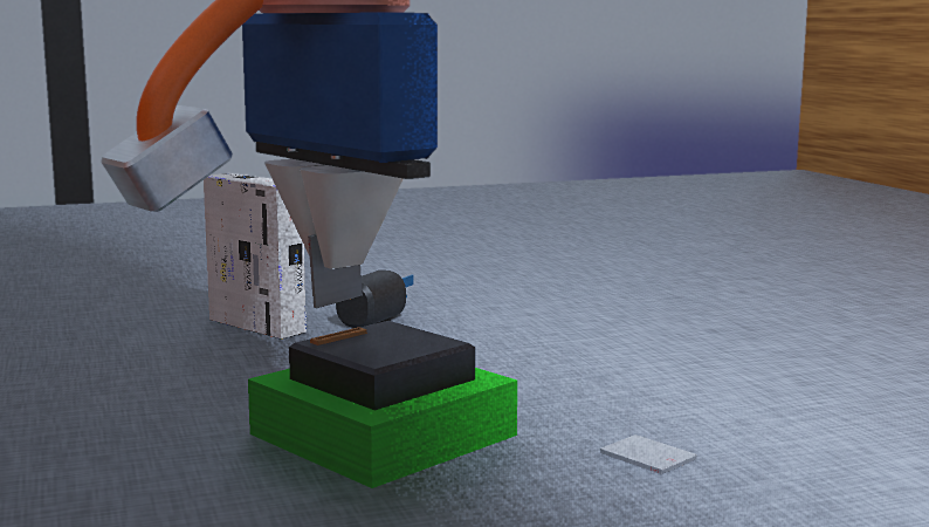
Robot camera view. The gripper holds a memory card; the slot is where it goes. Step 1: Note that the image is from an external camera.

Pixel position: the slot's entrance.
[338, 333]
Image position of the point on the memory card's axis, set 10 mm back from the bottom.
[336, 279]
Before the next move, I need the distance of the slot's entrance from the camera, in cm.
49.8 cm
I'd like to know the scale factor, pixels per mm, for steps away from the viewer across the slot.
0.6
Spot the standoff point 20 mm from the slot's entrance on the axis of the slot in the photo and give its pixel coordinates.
[338, 288]
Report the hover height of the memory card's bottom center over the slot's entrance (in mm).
14.3 mm
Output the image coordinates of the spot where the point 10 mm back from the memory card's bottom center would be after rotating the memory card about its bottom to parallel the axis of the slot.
[337, 279]
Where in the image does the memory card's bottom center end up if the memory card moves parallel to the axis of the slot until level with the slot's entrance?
[339, 333]
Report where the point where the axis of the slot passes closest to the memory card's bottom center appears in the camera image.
[338, 301]
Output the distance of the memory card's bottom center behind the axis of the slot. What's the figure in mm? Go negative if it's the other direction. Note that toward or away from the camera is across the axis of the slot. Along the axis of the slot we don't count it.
0.0
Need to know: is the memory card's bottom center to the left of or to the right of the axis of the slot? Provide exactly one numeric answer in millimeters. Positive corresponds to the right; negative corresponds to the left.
0.0
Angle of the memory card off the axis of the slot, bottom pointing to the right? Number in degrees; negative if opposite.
3
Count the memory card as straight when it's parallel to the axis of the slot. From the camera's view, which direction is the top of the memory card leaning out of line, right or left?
Left
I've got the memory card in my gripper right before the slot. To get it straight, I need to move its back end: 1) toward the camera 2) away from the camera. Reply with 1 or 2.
2
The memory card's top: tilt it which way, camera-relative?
Away from the camera.
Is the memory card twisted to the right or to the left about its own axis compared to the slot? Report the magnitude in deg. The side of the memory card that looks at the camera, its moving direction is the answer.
left, 6°
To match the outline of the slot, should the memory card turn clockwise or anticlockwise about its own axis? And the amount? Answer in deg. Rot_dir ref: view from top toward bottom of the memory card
anticlockwise, 6°
